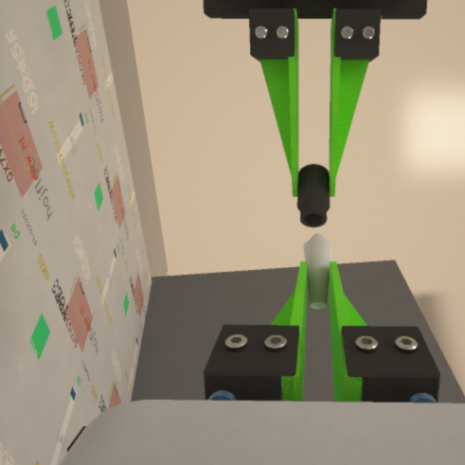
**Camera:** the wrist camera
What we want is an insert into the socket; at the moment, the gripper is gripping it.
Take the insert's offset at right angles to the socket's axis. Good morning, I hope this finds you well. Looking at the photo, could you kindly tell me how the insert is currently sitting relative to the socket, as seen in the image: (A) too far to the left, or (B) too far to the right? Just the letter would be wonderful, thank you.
B

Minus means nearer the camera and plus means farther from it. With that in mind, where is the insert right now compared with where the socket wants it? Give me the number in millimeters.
-1.7 mm

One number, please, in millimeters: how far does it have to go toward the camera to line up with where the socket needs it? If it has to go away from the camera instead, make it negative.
-1.7 mm
